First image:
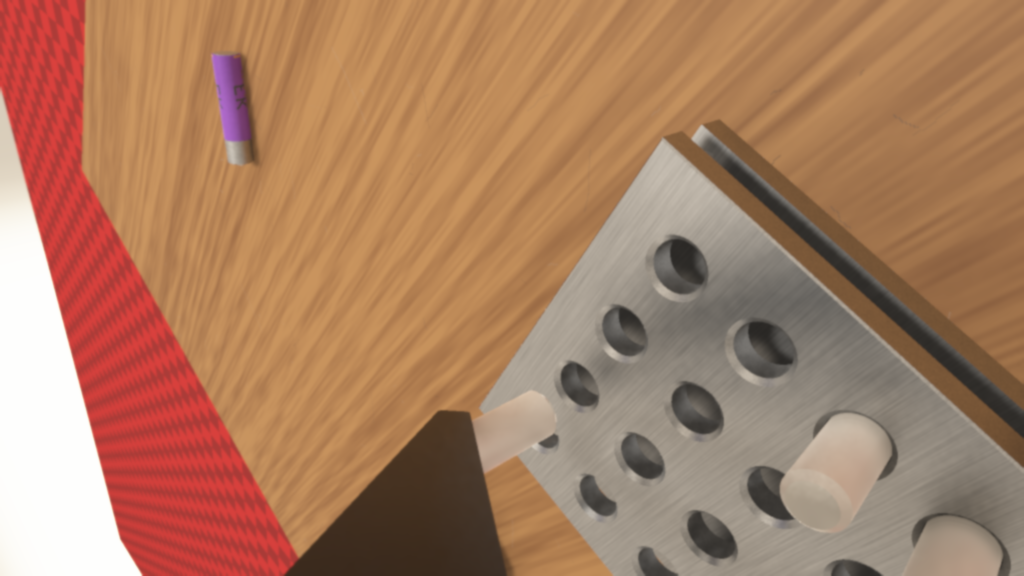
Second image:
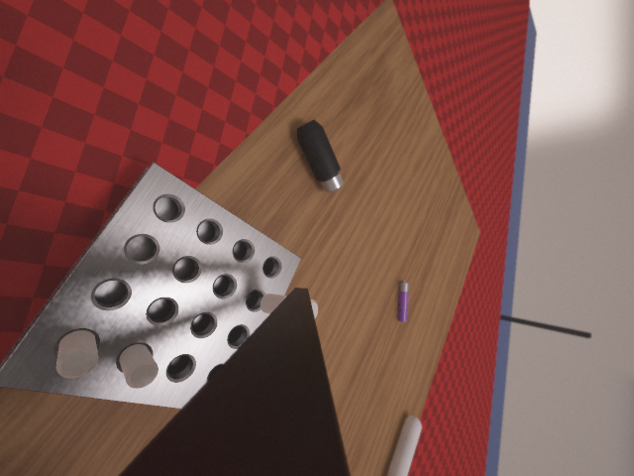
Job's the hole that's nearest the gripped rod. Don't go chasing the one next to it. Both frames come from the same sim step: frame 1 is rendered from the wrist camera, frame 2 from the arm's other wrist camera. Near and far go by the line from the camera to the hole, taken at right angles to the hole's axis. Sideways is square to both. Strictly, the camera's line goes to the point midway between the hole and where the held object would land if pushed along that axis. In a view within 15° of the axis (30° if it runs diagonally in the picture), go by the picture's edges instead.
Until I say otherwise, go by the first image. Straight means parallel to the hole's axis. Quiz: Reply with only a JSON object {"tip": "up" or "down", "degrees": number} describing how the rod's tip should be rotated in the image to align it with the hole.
{"tip": "up", "degrees": 5}
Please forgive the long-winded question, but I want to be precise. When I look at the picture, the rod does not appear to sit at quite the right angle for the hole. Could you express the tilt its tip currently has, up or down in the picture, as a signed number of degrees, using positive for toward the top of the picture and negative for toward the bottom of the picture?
-5°
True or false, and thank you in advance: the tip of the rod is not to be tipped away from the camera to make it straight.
False
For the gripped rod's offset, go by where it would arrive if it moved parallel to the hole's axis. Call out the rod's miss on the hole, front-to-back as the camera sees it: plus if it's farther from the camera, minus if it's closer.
+0.7 mm
